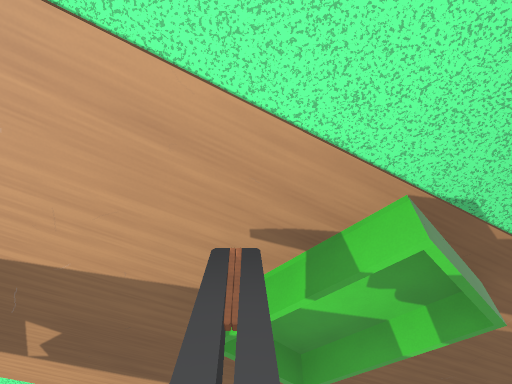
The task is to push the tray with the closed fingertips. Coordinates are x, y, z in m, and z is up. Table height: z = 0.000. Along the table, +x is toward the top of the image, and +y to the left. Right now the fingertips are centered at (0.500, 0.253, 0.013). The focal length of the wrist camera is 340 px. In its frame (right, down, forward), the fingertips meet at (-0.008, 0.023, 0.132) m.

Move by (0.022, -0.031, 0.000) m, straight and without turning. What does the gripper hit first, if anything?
Nothing

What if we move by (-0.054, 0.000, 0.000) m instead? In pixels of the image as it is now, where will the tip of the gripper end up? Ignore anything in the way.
(240, 322)

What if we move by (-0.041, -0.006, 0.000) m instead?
(251, 309)

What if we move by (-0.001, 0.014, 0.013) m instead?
(196, 281)
